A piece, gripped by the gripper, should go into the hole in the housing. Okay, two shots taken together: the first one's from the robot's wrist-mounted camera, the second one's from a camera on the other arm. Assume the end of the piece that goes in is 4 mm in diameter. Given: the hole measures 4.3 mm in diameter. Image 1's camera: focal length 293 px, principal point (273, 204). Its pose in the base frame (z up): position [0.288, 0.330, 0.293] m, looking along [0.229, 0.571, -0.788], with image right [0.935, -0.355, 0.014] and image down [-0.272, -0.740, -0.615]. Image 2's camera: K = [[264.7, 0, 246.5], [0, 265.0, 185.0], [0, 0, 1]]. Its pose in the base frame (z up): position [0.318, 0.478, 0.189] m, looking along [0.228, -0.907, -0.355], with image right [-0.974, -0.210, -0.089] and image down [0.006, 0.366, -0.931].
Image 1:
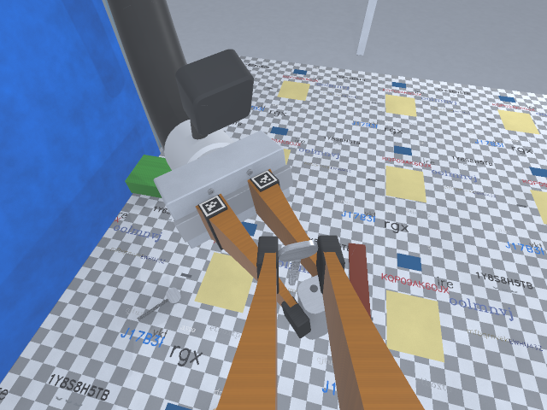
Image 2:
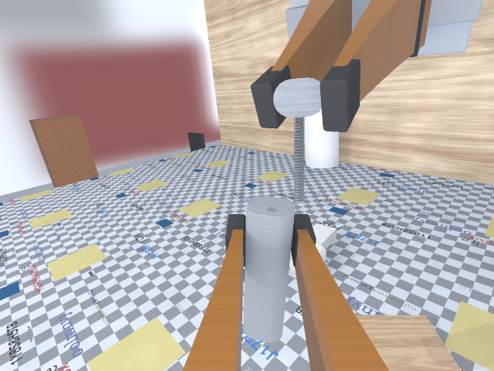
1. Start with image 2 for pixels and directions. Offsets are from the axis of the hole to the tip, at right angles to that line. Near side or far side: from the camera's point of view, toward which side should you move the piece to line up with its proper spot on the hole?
Far side
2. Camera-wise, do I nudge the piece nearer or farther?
farther
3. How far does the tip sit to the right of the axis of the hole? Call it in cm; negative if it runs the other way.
1.0
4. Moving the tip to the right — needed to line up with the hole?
no
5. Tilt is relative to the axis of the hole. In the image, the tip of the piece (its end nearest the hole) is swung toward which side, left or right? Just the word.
right
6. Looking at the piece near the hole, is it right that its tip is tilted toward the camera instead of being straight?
Yes
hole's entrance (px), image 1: (313, 288)
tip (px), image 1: (291, 282)
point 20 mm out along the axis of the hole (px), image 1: (314, 274)
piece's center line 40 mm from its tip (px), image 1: (298, 249)
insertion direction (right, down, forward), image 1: [0.09, 0.57, 0.82]
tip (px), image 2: (299, 201)
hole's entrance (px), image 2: (272, 209)
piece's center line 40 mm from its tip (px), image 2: (299, 90)
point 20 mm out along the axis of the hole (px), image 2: (275, 163)
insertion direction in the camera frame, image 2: [-0.02, 0.93, 0.37]
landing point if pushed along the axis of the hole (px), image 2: (297, 218)
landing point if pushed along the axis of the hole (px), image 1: (292, 287)
